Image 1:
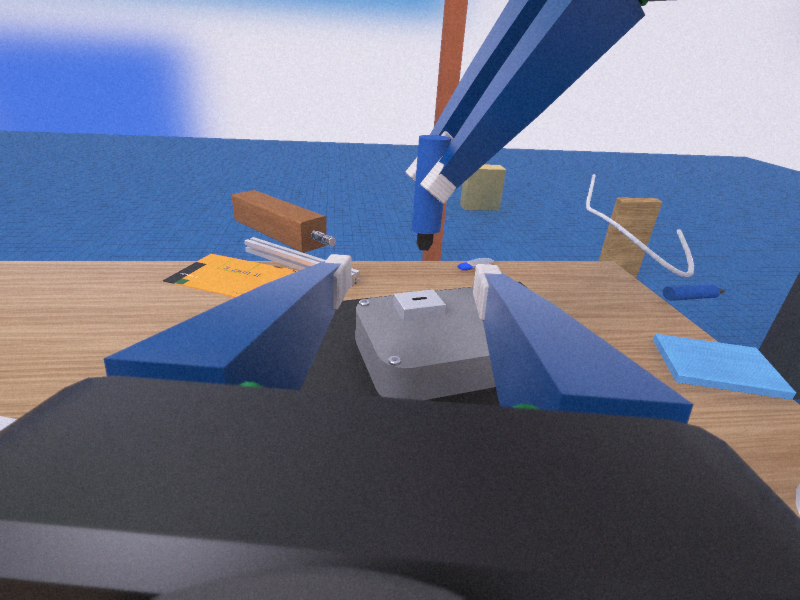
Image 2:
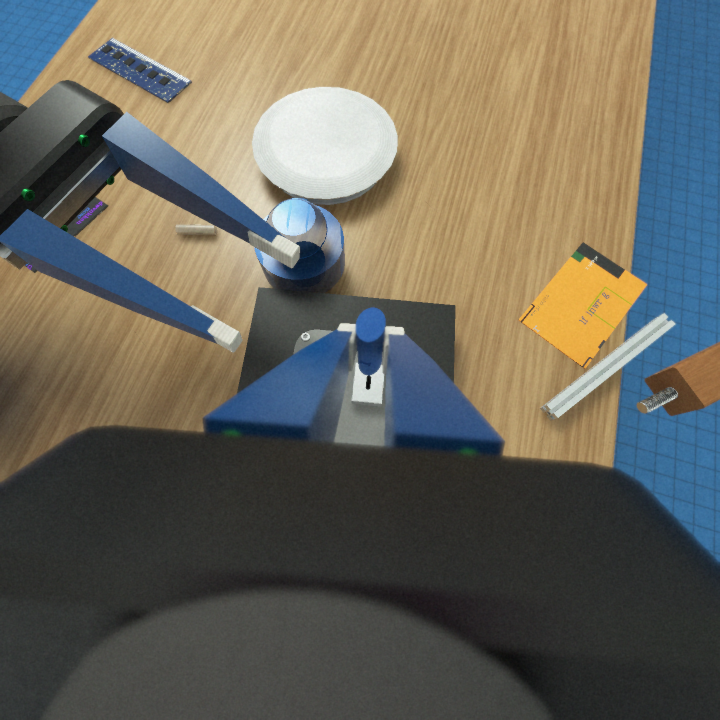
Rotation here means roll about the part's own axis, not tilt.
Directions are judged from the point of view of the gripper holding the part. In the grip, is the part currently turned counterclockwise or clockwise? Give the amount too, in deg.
clockwise, 14°
